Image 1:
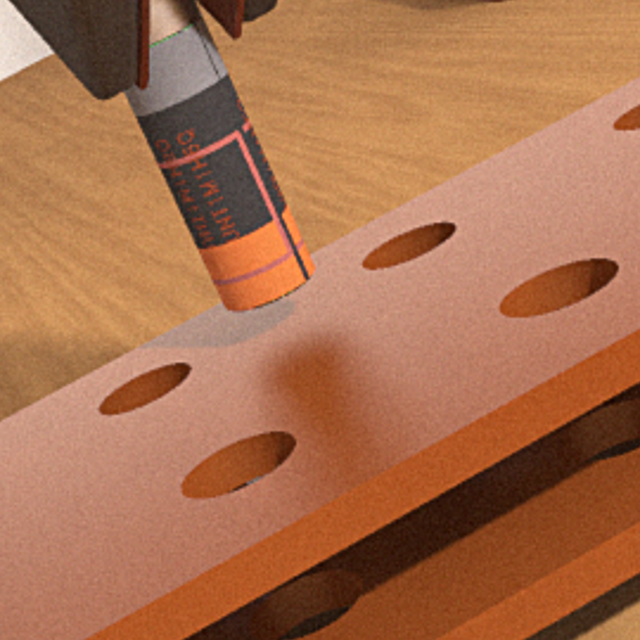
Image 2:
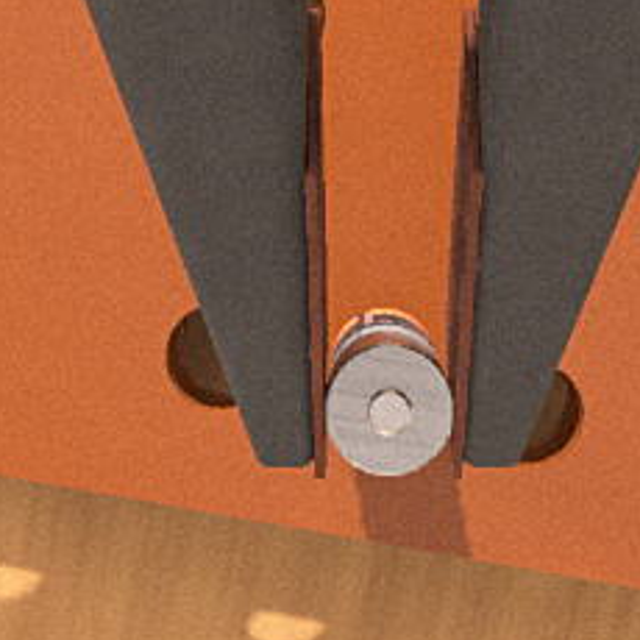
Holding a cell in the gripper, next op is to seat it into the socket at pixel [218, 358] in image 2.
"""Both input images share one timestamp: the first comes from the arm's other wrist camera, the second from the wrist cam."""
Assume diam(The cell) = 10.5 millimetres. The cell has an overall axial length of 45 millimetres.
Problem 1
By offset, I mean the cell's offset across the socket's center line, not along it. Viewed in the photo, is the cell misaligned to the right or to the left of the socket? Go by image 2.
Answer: Right
